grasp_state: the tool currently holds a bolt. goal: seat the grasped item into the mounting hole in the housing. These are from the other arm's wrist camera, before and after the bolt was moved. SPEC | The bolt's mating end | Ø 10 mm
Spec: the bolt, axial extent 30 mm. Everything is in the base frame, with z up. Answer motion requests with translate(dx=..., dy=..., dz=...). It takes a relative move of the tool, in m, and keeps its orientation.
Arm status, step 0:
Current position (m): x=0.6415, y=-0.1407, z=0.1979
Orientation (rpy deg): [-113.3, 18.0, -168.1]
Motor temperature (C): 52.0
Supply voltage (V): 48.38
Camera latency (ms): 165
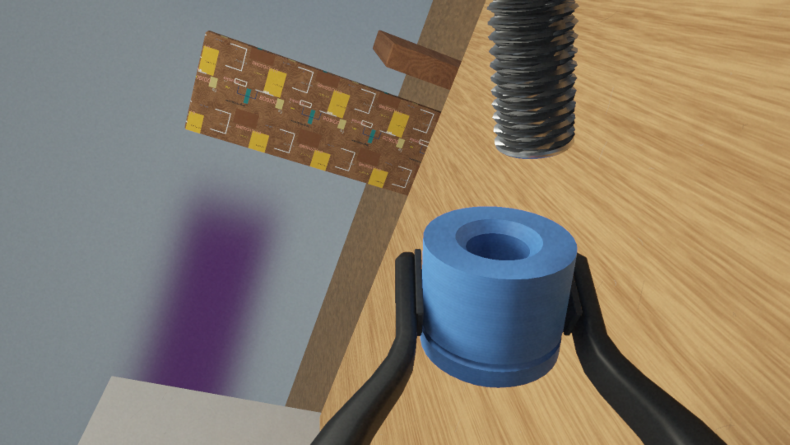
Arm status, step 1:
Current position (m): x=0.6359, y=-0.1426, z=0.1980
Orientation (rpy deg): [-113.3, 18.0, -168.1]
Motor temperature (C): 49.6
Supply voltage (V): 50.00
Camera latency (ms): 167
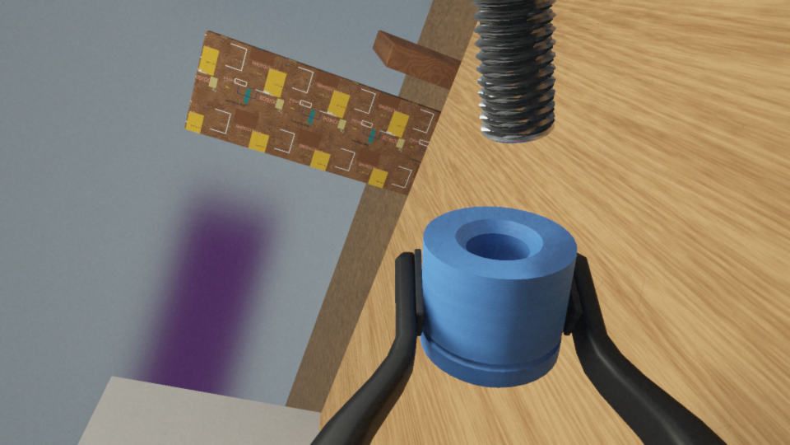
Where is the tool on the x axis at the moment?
0.6359 m
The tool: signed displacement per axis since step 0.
x=-0.0056, y=-0.0019, z=0.0001
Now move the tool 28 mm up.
translate(dx=0.0000, dy=0.0000, dz=0.0280)
